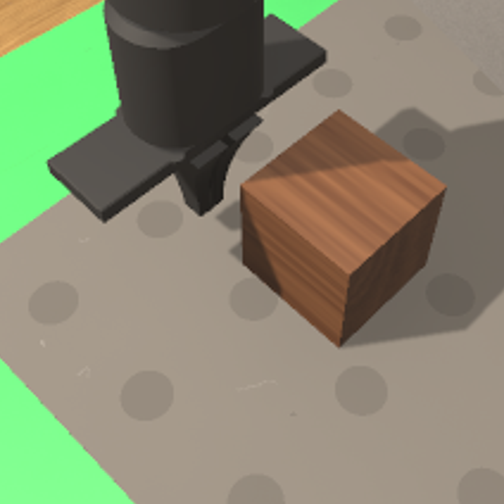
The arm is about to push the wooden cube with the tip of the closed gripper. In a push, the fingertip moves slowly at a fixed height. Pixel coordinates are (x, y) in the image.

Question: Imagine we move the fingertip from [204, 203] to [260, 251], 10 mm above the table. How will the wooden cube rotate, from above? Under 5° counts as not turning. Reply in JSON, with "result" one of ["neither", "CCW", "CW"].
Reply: {"result": "CCW"}
